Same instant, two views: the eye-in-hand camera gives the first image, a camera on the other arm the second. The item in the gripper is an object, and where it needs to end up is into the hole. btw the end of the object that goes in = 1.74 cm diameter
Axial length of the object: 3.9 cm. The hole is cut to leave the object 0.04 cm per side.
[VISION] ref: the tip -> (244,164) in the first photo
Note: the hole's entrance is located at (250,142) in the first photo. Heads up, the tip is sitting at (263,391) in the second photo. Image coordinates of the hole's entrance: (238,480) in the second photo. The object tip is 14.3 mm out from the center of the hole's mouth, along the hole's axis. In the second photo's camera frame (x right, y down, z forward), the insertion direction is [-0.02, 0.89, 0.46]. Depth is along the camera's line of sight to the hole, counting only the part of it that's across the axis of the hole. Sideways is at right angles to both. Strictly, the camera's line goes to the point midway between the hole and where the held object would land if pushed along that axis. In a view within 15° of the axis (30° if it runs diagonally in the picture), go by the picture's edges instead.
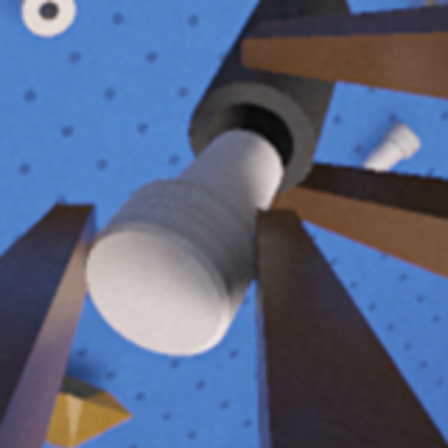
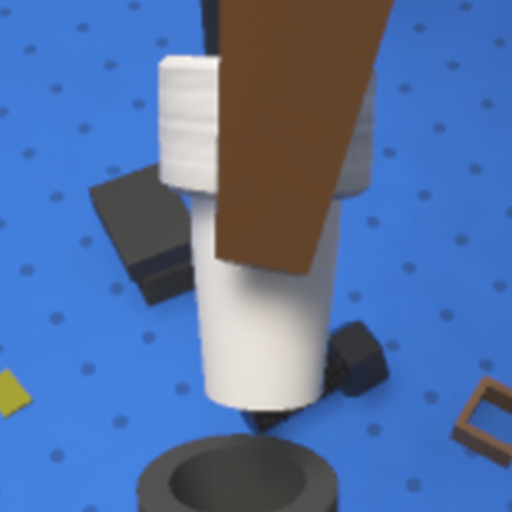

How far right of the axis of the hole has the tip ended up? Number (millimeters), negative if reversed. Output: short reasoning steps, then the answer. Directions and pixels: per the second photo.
Tip at (263,391), hole at (238,480)
Gap along the axis ≈ 14.3 mm
Pushed straight in, it lands at (264,488)
Its miss has a component of 25.9 px right
Scale that way ≈ 7.6 px/mm
Offset = 25.9 / 7.6 = 3.4 mm
Final answer: +3.4

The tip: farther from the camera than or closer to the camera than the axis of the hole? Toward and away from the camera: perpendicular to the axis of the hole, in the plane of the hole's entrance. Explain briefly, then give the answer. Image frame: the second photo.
The second photo: tip at (263,391), hole at (238,480)
The first photo: tip at (244,164), hole at (250,142)
Let g be the gap along the axis, d the offset away from the second photo's camera, and s the offset to the right in the second photo
s ≈ 3.4 mm
In the second photo it looks 11.0 mm out along the axis: 0.86 g + 0.51 d - 0.01 s = 11.0
In the first photo it looks 0.7 mm across the axis (right is positive): -0.91 d - 0.42 s = 0.7
Solving: g = 14.2 mm, d = -2.3 mm
Final answer: Closer

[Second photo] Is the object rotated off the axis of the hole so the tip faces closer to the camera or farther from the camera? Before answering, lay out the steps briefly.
Tip at (263,391)
10 mm back along its center line: (264,313)
If it were straight, that would be at (263,316)
The difference has a component of 4.1 px farther from the camera
At about 3.07 px/mm, that's 4.1 / 3.07 = 1.3 mm
Its back end leans asin(1.3 / 10) = 7° that way, so its tip points closer to the camera
Final answer: Closer
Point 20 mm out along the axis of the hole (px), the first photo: (226,196)
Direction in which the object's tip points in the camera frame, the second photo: [-0.03, 0.94, 0.34]
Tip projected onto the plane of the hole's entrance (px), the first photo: (260,127)
